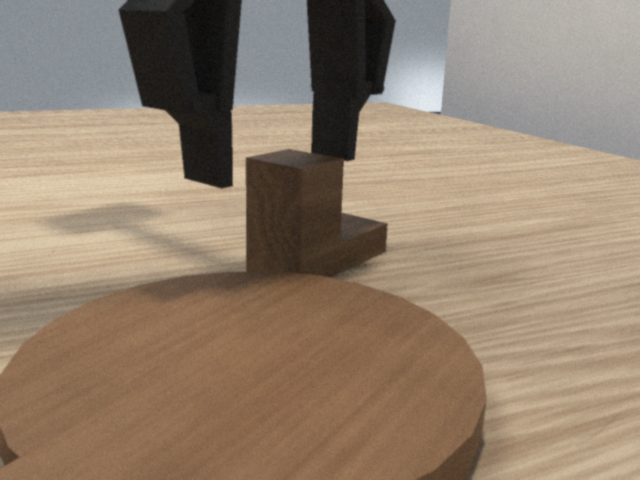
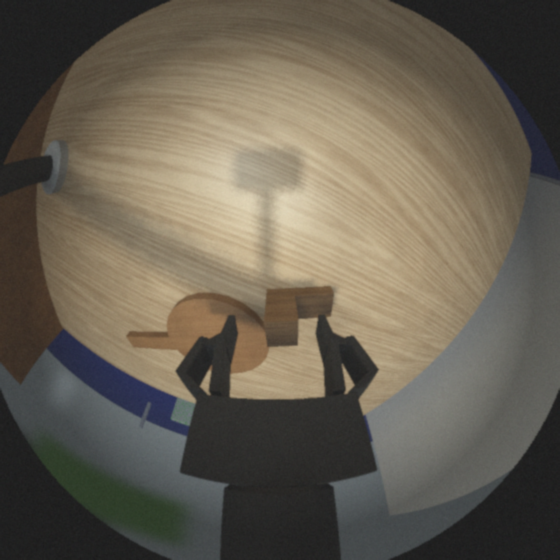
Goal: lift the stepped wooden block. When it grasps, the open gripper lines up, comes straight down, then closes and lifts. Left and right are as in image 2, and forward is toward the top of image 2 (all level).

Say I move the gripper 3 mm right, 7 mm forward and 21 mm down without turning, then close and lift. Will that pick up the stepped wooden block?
Yes

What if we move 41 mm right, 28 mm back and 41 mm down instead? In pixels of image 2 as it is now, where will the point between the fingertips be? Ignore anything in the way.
(311, 318)

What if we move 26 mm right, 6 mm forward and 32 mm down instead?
(301, 299)
